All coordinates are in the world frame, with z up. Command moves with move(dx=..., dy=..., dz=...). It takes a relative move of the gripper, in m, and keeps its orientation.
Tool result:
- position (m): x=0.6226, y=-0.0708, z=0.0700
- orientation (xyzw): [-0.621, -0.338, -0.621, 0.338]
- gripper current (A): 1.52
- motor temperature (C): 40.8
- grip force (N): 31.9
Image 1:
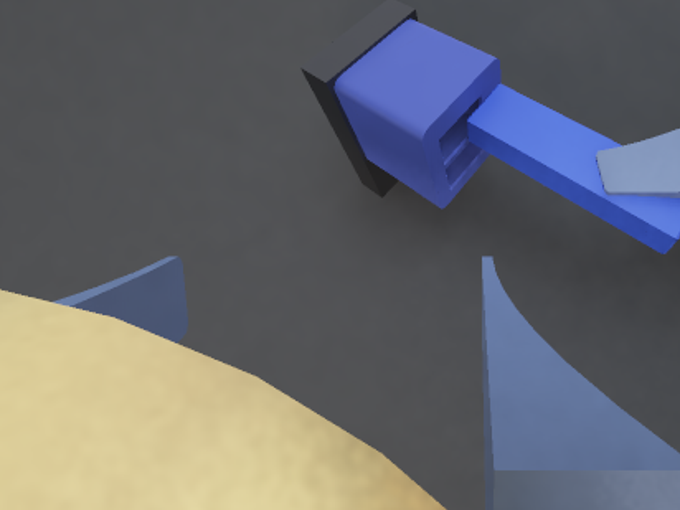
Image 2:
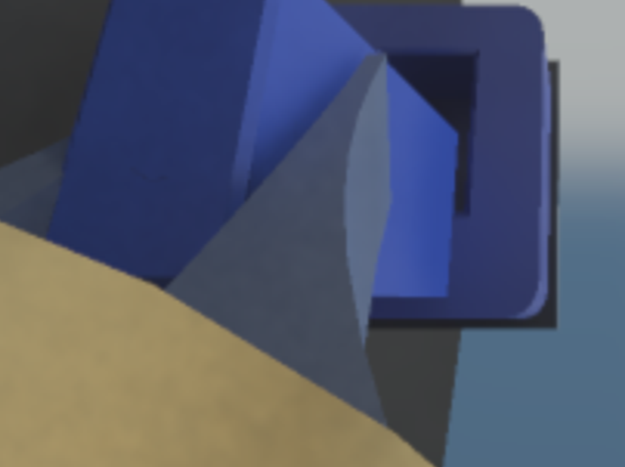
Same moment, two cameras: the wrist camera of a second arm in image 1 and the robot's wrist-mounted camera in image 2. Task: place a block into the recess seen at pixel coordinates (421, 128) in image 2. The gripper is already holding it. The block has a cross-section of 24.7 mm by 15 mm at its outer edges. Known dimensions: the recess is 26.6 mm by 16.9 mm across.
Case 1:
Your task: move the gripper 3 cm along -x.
move(dx=-0.0300, dy=0.0000, dz=0.0000)
